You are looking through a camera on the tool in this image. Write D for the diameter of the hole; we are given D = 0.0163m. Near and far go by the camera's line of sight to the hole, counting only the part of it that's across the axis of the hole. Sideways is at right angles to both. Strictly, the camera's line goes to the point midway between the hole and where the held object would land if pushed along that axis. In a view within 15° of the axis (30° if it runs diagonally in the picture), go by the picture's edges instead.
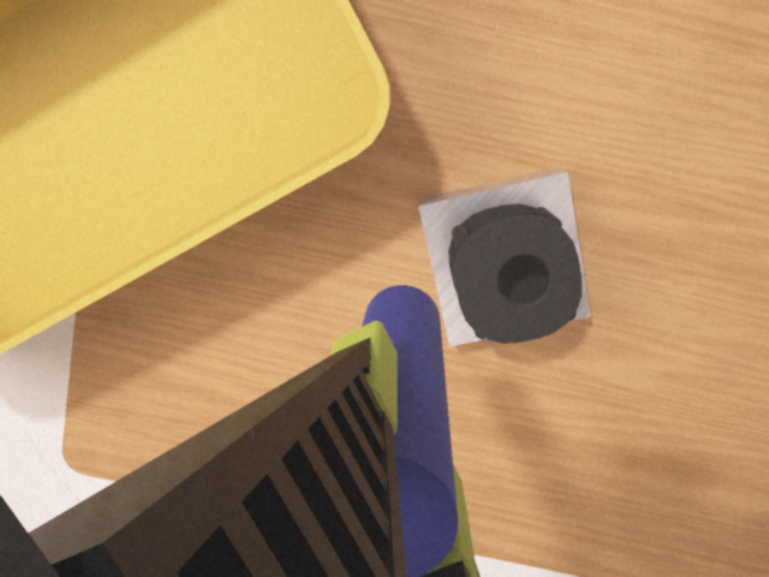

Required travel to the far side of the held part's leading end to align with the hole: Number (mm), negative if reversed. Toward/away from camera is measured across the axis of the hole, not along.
+25.6
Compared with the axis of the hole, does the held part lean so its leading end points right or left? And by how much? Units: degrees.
right, 1°
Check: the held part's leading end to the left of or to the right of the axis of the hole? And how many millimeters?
left, 31.8 mm
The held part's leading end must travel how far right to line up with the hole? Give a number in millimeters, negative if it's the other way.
+31.8
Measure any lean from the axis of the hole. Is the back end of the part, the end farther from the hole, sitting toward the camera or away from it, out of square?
Toward the camera
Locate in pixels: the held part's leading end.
(402, 321)
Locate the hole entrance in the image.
(524, 280)
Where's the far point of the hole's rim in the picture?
(532, 303)
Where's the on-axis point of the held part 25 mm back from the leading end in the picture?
(398, 367)
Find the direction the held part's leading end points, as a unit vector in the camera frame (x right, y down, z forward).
[0.05, -0.26, 0.96]
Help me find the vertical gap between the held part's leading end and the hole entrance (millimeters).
74.1 mm
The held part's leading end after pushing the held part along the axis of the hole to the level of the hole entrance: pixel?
(400, 243)
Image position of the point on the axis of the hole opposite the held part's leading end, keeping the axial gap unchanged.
(588, 376)
